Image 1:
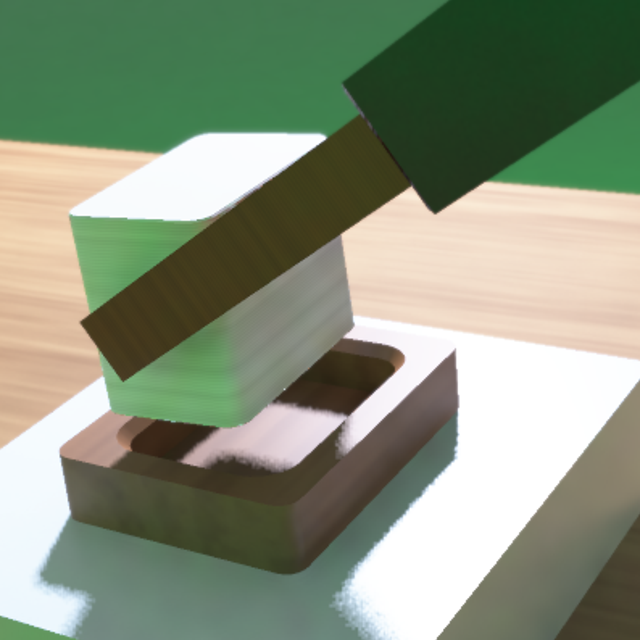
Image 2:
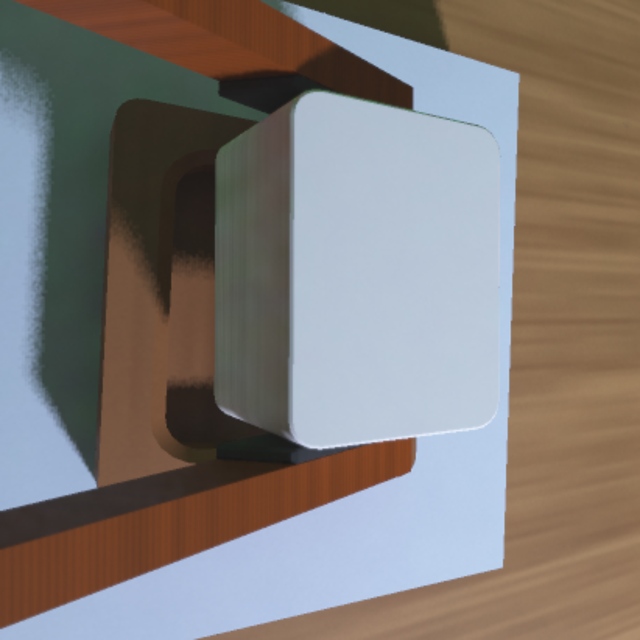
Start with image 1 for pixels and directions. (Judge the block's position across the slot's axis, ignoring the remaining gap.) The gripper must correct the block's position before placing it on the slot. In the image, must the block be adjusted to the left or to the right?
To the right

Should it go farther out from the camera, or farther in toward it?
Farther out from the camera, 2.4 mm.

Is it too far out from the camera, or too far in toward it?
Too far in toward the camera, 2.4 mm.

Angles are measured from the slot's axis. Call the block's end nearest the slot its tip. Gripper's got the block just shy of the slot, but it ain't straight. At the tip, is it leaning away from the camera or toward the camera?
Toward

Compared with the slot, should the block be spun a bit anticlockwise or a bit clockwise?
clockwise

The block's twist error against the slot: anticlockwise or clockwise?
The twist error is anticlockwise.

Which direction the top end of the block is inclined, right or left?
It is inclined to the left.

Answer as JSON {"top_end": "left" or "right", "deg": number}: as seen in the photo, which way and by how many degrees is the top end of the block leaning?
{"top_end": "left", "deg": 3}
